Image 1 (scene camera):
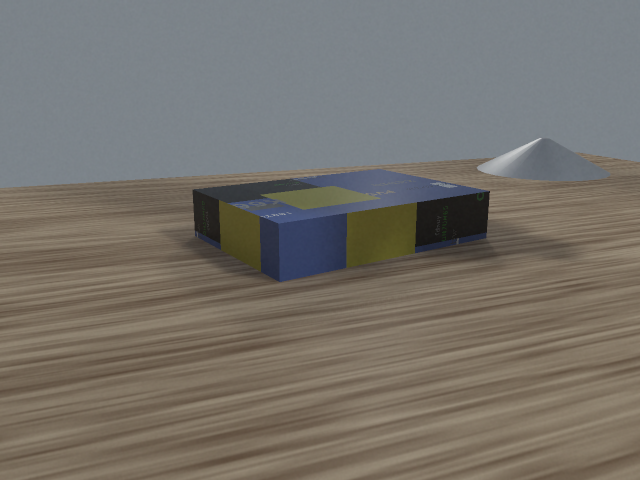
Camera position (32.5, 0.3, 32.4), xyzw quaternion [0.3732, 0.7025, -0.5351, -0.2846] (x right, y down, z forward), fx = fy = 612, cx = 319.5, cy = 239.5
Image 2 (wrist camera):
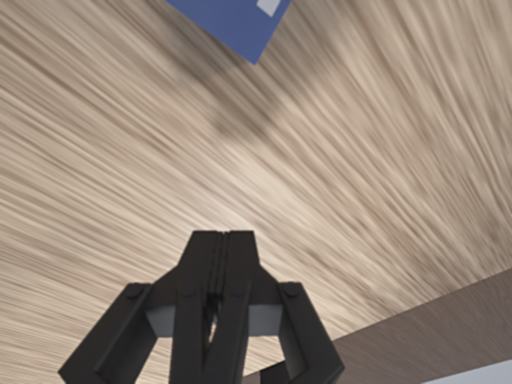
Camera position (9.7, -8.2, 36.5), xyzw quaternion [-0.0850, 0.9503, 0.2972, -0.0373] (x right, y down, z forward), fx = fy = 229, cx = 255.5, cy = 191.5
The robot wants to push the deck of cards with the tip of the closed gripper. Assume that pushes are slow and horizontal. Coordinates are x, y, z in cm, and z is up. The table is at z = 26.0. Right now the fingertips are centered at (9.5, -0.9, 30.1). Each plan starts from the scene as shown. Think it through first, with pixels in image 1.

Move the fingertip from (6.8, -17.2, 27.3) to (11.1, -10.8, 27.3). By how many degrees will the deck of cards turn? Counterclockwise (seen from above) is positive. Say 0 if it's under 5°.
Center of mass: (340, 213)
Path: (316, 174) to (388, 203)
Looking along the push, its line passes 1.9 cm left of the center of mass.
Pushing on the left turns it clockwise.
Answer: -38

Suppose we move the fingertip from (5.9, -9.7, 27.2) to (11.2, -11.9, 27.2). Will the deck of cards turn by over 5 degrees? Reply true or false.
Center of mass: (340, 213)
Path: (464, 187) to (364, 201)
Looking along the push, its line passes 0.2 cm right of the center of mass.
That leaves almost no lever to turn it.
Answer: false
